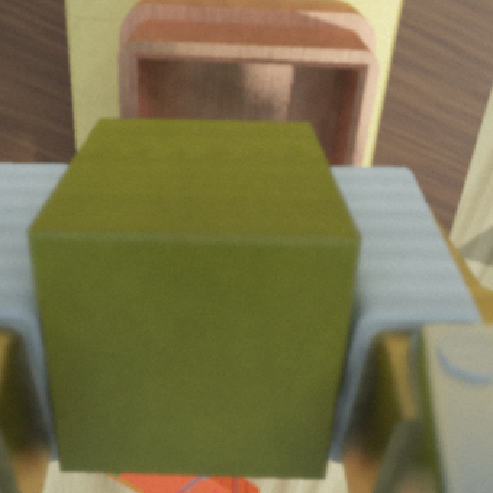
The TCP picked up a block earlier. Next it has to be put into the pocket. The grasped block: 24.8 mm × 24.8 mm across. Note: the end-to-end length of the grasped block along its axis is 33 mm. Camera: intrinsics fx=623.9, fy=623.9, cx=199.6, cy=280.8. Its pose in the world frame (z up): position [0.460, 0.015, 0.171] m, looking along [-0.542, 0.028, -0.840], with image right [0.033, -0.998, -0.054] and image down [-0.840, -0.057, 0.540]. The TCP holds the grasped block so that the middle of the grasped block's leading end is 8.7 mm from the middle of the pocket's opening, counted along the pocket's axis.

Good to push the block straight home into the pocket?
No. Swing the block's rear end 3° further from the camera, pivoting on its leading end. Move the block 4.6 mm to the right and 2.8 mm nearer to the camera. Then slide it straight in.
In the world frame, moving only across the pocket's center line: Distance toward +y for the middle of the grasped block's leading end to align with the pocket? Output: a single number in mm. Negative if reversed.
-4.6
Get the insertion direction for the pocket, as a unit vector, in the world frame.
[0.00, 0.00, -1.00]
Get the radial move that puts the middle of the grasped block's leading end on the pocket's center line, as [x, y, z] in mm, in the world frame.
[2.8, -4.6, 0.0]
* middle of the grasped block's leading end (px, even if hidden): (202, 215)
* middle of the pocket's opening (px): (240, 170)
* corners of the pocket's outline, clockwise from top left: (136, 60), (361, 70), (328, 263), (140, 253)
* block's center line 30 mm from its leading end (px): (193, 354)
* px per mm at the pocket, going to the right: 7.3
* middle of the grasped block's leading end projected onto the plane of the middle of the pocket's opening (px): (205, 187)
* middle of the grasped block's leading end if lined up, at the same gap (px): (240, 197)
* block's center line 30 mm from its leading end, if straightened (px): (185, 369)
